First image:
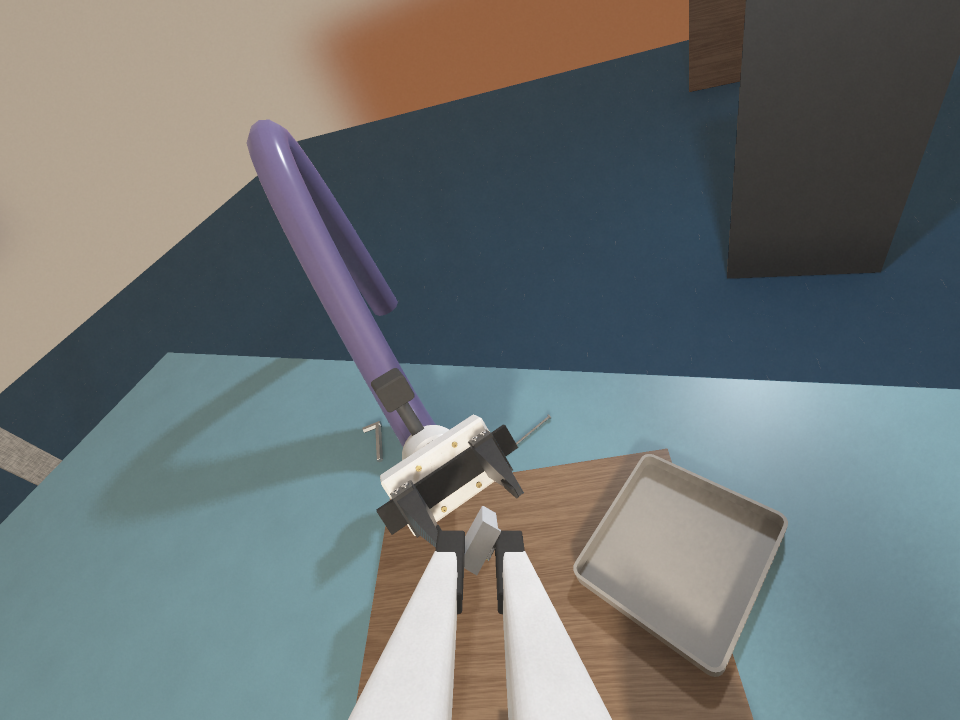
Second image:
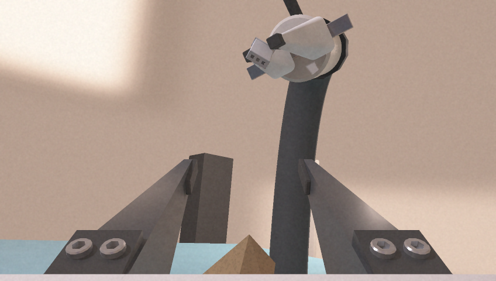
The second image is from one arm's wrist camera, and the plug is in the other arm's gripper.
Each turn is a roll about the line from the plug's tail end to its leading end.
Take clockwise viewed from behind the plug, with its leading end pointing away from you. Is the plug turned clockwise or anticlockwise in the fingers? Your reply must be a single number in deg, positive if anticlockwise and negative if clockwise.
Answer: -30
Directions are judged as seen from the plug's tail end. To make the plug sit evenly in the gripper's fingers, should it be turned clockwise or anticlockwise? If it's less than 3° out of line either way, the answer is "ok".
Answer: Anticlockwise
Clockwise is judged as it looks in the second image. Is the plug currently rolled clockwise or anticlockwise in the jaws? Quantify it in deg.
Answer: Anticlockwise, 30°
